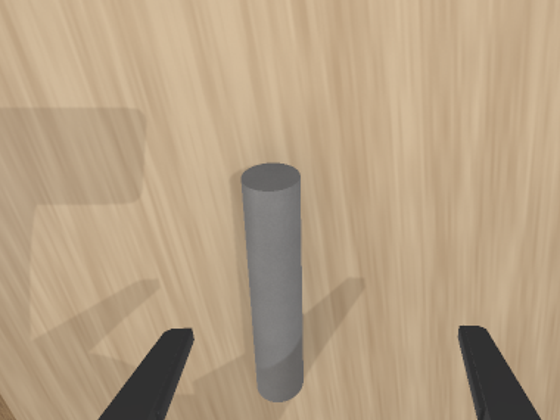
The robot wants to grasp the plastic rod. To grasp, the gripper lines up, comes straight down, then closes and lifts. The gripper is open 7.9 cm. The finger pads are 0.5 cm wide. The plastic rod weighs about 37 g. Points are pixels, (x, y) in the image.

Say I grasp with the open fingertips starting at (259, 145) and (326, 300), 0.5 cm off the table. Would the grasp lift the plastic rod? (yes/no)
no
